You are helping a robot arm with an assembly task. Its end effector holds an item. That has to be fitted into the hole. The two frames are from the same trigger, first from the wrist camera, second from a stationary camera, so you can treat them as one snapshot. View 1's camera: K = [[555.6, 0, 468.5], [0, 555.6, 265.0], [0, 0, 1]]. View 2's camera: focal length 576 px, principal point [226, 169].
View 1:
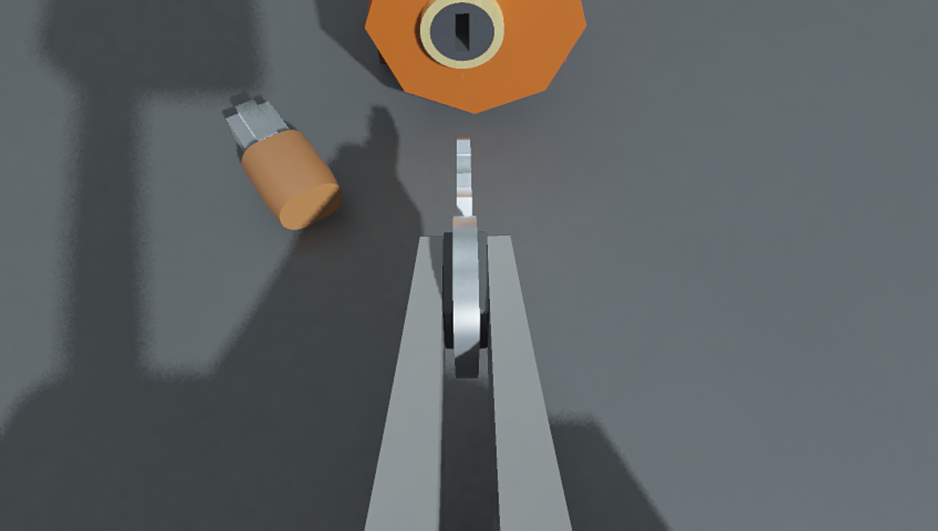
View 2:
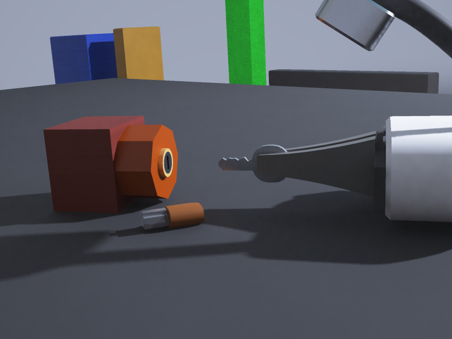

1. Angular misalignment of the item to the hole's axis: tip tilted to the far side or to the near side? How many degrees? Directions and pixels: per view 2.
0°

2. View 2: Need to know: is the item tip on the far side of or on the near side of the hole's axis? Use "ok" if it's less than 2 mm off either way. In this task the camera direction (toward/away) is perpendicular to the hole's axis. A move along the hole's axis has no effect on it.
ok

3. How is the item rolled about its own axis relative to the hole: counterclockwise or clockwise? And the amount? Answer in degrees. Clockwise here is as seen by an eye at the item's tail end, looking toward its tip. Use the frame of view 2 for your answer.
0°
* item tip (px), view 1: [463, 143]
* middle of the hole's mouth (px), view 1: [462, 33]
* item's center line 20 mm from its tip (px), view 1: [464, 224]
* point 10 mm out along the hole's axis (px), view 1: [462, 60]
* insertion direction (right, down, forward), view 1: [-0.01, -0.83, 0.56]
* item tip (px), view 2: [218, 163]
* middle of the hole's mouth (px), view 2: [167, 162]
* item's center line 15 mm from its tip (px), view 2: [241, 163]
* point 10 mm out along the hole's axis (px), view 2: [182, 162]
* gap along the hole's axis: 35.5 mm
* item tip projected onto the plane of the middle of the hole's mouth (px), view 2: [167, 162]
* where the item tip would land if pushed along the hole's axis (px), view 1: [462, 33]

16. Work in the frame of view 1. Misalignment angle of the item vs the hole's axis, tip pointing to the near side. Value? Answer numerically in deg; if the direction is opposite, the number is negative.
0
